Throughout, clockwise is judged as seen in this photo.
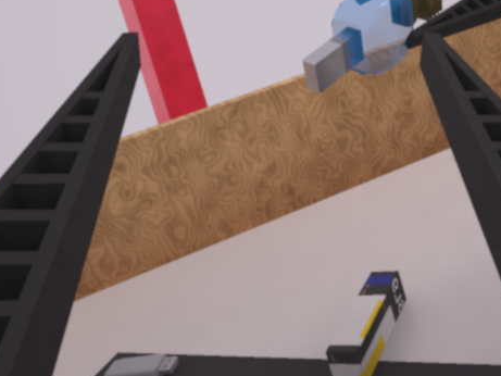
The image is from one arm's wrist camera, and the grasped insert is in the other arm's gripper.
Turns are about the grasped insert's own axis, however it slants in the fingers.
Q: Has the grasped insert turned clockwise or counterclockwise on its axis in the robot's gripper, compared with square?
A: counterclockwise

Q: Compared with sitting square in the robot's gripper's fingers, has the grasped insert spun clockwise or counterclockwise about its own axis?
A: counterclockwise
